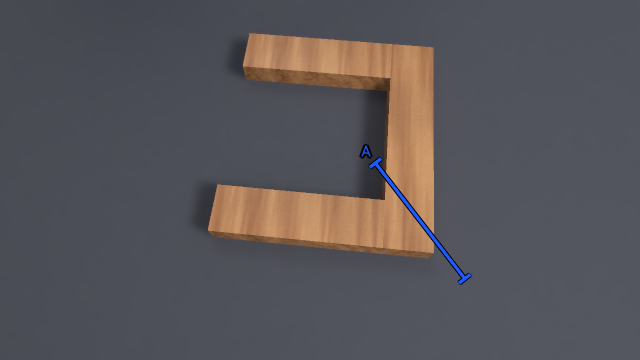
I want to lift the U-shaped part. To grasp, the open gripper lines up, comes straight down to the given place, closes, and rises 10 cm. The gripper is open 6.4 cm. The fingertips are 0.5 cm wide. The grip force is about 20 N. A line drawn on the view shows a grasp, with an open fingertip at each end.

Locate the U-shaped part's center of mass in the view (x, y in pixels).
[350, 137]
